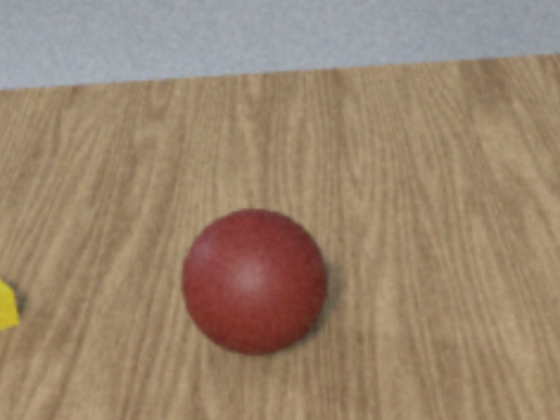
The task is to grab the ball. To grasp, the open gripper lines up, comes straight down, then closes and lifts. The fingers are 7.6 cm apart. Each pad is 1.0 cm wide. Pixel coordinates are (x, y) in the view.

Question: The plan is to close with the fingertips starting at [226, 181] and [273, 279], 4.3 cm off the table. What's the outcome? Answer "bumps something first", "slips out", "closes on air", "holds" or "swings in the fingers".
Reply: slips out
